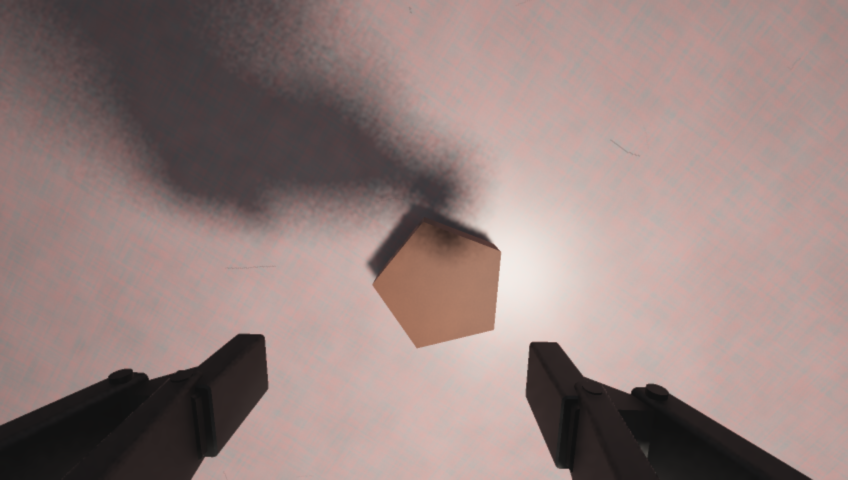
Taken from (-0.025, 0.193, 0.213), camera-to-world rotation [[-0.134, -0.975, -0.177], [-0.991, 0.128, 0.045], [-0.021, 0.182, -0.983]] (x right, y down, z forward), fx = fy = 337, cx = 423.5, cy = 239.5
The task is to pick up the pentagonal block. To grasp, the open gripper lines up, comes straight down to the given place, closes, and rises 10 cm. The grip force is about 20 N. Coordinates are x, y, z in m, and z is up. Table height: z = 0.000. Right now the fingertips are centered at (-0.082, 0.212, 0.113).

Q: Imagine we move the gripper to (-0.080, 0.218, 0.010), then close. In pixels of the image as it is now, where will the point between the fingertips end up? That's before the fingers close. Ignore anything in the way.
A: (402, 273)

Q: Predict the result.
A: A finger hits the pentagonal block on the way in.
